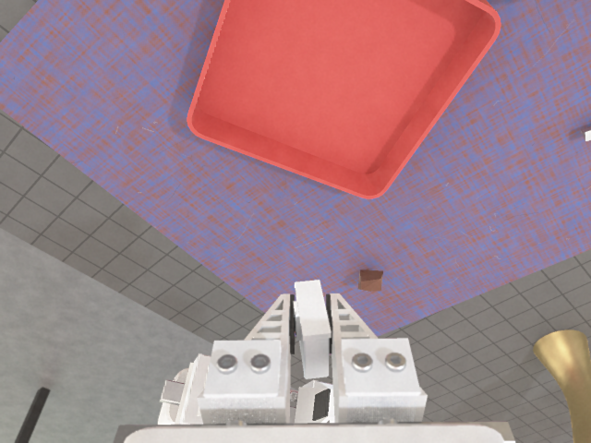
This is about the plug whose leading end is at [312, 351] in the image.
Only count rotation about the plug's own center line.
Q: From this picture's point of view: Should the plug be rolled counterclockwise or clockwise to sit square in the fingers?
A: Clockwise
